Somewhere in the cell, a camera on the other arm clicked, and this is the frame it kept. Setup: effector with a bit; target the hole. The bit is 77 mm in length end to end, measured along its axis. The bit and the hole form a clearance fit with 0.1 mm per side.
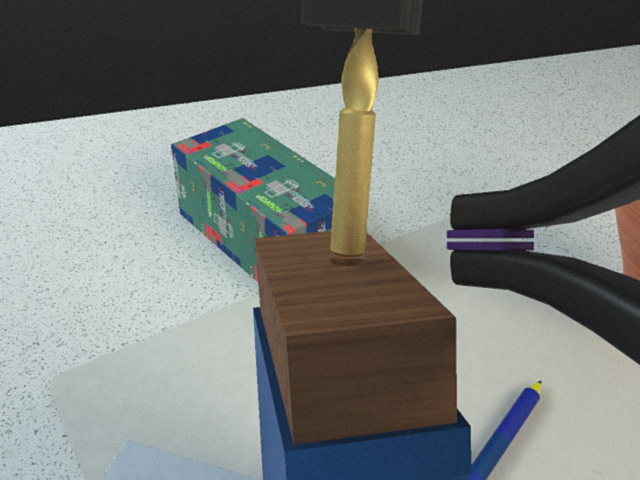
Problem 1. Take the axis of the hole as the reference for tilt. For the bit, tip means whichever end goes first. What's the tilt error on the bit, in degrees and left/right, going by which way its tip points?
7° left
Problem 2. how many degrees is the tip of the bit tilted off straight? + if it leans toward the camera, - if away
-2°
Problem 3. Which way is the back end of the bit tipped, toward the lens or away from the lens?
Toward the lens
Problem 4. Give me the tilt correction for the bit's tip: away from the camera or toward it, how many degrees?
Toward the camera, 2°
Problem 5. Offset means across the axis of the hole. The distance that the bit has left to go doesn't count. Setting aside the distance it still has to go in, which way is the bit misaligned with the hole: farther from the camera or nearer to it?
Nearer
